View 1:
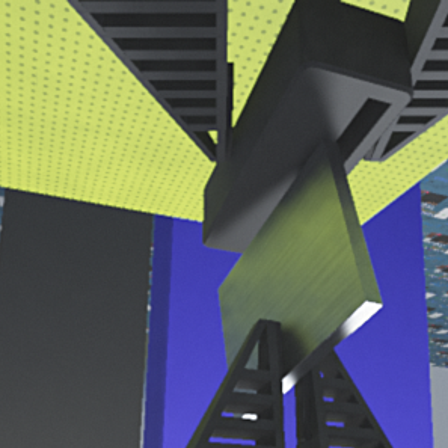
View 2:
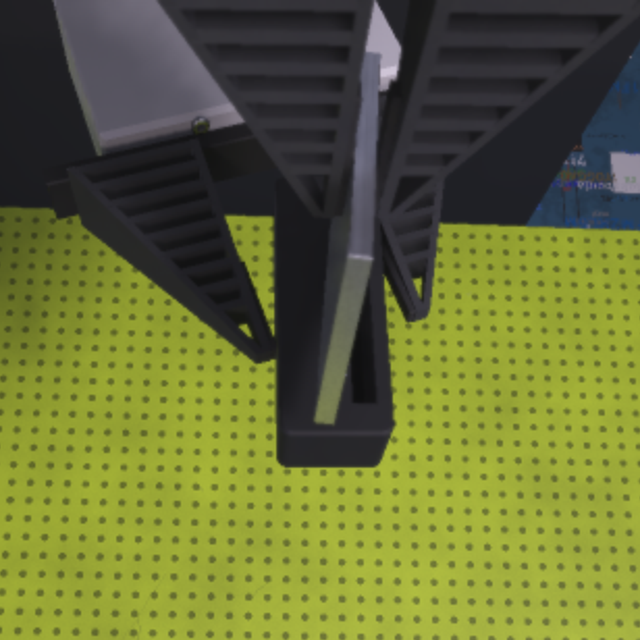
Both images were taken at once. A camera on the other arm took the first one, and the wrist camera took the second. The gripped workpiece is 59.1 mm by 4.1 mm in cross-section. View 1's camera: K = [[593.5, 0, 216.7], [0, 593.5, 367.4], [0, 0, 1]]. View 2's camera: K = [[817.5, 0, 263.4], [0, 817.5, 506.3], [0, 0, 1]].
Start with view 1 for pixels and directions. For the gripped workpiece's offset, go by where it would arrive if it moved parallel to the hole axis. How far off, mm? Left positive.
12.0 mm
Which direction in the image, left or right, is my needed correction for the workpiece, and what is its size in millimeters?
Right, 12.0 mm
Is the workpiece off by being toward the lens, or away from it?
Away from the lens, 7.8 mm.
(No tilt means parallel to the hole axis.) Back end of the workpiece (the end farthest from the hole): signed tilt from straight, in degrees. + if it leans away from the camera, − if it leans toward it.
-8°
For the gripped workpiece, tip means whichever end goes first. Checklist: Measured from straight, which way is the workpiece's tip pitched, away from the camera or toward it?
The tip is pitched 8° away from the camera.
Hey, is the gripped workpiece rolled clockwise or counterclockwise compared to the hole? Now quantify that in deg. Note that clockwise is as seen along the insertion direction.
Clockwise, 7 deg
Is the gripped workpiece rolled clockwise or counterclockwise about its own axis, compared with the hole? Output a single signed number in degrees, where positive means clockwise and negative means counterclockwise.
7
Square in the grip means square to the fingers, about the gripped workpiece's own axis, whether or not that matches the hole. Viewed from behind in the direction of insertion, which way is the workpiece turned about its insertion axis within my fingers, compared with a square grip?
Clockwise
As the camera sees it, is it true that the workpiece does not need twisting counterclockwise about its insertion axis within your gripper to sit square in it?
No
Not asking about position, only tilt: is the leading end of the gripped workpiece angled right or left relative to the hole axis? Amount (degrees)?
Left, 7 deg
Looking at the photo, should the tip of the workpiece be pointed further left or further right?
It should be pointed further right.
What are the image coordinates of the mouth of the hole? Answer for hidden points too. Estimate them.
(314, 186)
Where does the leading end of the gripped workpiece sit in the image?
(269, 226)
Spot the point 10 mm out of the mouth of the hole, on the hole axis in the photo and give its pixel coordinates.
(316, 220)
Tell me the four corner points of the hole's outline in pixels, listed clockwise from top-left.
(368, 98), (391, 104), (277, 246), (260, 243)
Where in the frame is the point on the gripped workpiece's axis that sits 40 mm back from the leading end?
(292, 356)
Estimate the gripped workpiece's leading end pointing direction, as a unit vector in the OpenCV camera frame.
[-0.10, -0.87, 0.48]
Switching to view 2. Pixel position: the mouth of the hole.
(358, 289)
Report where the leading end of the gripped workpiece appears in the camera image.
(331, 320)
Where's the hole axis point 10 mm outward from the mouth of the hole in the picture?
(363, 263)
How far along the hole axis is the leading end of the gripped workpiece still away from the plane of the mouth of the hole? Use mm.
5.8 mm
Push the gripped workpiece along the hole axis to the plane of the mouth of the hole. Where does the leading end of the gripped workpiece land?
(328, 334)
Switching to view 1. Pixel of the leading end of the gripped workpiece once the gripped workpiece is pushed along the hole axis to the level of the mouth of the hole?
(268, 207)
